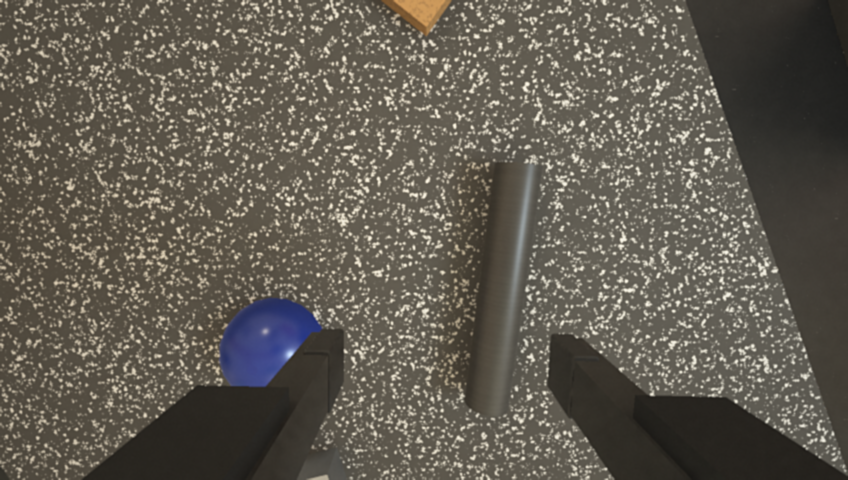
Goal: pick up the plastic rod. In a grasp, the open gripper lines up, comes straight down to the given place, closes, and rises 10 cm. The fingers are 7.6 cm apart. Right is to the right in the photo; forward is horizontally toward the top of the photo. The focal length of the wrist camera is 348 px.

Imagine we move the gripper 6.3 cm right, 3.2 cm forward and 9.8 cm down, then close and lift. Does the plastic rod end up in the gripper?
Yes.
